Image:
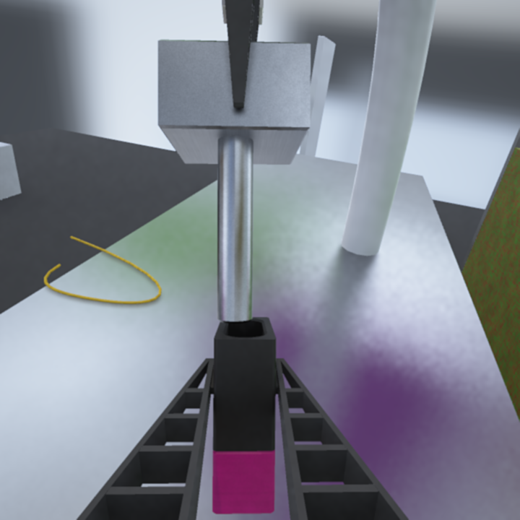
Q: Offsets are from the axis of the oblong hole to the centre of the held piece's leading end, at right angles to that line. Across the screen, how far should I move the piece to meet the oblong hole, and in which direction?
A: 4 mm to the right

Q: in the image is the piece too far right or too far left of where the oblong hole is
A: too far left

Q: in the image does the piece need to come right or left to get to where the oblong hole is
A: right
